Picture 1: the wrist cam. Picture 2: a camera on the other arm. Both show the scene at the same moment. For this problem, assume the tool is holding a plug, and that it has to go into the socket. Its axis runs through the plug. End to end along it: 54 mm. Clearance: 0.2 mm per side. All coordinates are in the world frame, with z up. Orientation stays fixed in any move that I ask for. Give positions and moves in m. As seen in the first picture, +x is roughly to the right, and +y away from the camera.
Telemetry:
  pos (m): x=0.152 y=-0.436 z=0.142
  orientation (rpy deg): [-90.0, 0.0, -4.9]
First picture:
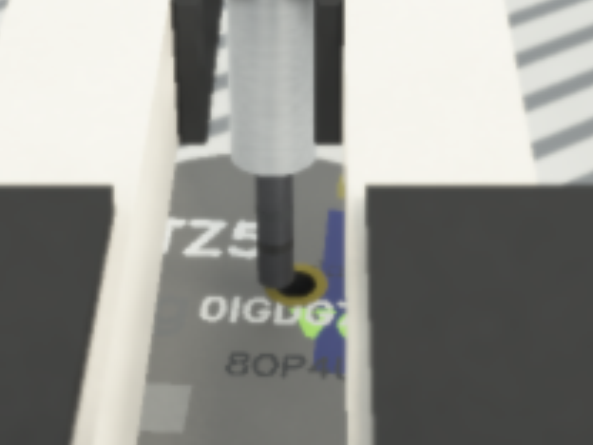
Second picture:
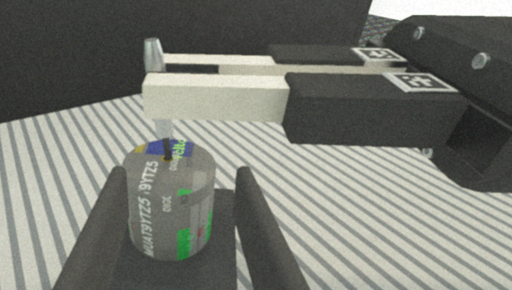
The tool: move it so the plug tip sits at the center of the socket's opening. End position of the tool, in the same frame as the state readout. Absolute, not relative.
x=0.154 y=-0.435 z=0.141
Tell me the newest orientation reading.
[-90.0, 0.0, -4.9]
